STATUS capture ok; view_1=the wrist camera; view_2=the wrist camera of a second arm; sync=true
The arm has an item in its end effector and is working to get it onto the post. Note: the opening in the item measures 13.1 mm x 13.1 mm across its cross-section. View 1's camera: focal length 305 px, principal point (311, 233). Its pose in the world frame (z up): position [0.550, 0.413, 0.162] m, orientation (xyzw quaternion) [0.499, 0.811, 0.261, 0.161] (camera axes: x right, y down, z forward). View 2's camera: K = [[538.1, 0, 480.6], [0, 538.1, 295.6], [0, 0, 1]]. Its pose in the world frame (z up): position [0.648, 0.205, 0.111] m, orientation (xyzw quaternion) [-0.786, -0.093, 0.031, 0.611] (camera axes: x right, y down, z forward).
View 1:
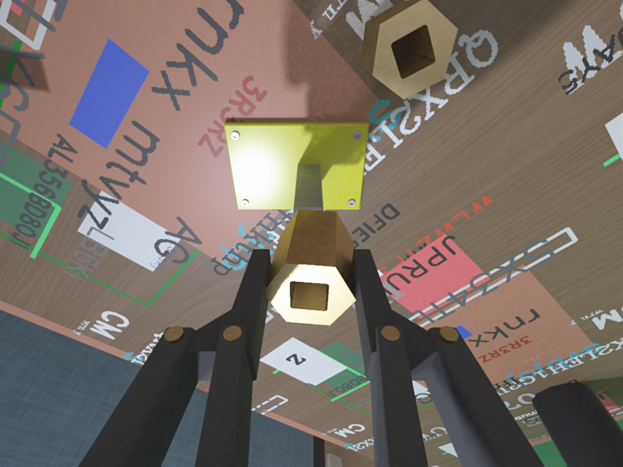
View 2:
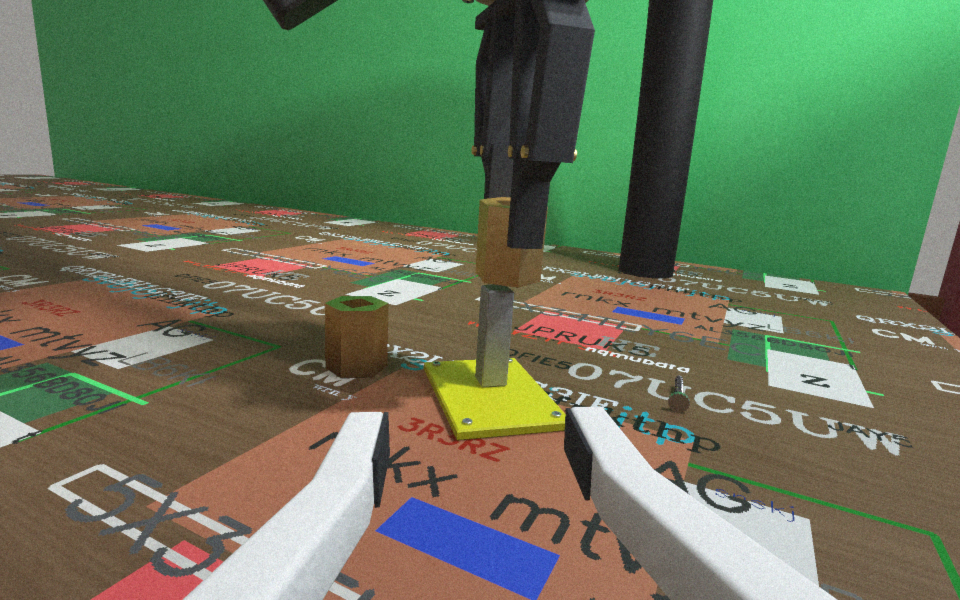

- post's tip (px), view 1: (308, 221)
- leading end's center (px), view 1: (316, 237)
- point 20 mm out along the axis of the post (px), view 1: (308, 250)
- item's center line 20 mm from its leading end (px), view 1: (312, 267)
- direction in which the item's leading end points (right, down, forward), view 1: [0.08, -0.56, 0.83]
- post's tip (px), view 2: (497, 287)
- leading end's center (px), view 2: (507, 277)
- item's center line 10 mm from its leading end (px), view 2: (509, 256)
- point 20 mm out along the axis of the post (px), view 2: (500, 244)
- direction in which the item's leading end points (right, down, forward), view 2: [-0.06, 0.94, 0.34]
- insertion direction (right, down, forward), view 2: [-0.06, 0.97, 0.25]
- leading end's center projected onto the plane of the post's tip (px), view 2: (506, 285)
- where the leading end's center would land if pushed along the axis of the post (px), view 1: (316, 232)
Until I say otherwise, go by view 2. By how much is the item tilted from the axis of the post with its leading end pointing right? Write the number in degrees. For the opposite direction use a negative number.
0
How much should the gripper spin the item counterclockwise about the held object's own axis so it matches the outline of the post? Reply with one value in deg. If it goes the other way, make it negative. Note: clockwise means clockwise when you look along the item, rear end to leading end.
2
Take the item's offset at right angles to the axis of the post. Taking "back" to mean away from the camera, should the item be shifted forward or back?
forward
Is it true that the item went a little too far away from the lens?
Yes
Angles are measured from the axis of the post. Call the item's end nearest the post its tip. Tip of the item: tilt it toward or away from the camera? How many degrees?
Toward, 5°
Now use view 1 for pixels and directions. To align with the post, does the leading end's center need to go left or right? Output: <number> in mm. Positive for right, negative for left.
-3.3
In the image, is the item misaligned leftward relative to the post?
No
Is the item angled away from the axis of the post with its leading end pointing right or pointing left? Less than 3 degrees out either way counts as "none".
right
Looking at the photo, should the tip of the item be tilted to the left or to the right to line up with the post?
To the left.
